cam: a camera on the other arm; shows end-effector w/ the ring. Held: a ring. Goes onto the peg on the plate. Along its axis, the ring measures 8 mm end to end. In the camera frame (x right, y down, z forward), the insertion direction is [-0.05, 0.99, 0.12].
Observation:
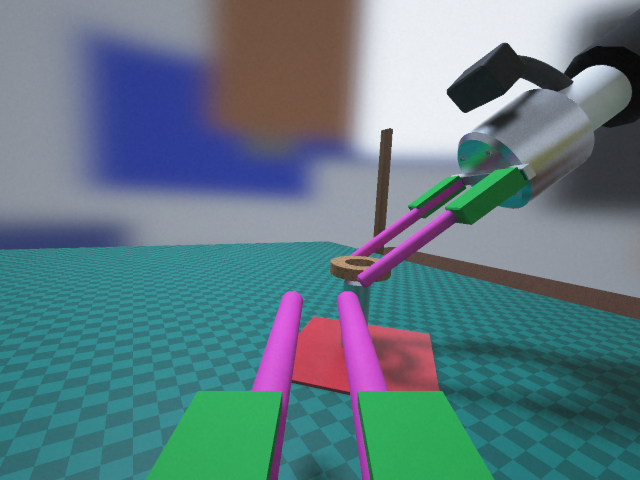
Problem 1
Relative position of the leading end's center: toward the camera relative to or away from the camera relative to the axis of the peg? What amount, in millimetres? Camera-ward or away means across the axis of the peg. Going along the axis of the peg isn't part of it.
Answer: Unclear from this view: probably between 10 mm toward and 3 mm away. I'd look again from closer, or from another side.
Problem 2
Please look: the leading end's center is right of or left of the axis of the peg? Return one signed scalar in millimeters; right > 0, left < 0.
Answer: 1
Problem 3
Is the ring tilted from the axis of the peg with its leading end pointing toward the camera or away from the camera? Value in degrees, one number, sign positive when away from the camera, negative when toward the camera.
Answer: 2
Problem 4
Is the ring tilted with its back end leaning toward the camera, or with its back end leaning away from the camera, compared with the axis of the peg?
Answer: Toward
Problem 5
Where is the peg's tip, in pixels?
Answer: [357, 282]
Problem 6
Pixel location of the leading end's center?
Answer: [359, 273]
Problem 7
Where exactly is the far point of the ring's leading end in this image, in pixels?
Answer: [360, 266]
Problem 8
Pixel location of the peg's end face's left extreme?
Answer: [343, 281]
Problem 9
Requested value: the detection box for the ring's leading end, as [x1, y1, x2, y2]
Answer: [330, 265, 390, 282]
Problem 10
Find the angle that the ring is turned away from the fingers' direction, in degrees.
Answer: 52°
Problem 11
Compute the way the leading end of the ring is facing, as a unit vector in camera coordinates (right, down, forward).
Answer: [-0.04, 0.99, 0.16]
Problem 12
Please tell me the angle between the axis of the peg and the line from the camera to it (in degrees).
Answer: 76°
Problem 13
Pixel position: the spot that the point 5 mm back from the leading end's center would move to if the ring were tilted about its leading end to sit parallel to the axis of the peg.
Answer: [360, 266]
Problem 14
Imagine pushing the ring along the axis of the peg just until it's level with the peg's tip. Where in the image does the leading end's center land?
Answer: [359, 282]
